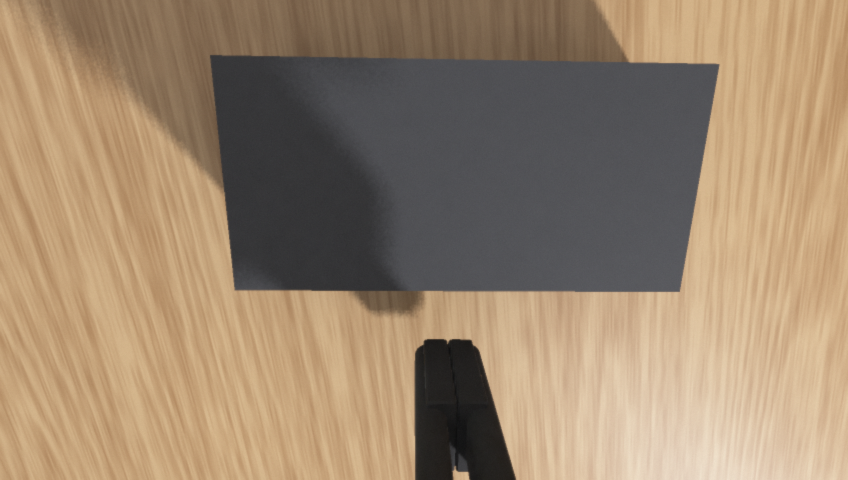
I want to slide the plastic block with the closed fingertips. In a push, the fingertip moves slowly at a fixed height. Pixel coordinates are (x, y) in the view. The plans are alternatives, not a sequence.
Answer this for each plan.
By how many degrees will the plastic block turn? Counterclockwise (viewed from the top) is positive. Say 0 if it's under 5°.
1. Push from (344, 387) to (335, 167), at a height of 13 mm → -29
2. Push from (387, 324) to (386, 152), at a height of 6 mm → -31
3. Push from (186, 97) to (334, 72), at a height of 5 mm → -13
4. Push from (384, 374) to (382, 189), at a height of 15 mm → -24
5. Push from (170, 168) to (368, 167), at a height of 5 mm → 0
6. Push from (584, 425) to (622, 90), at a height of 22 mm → 43
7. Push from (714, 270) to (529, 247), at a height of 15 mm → -11
